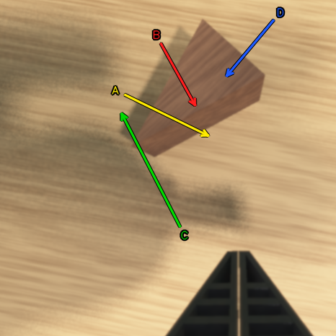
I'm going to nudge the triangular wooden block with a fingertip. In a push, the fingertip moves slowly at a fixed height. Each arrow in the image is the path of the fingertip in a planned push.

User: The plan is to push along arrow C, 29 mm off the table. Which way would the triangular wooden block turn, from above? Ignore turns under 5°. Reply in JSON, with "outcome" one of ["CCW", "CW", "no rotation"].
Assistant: {"outcome": "CW"}
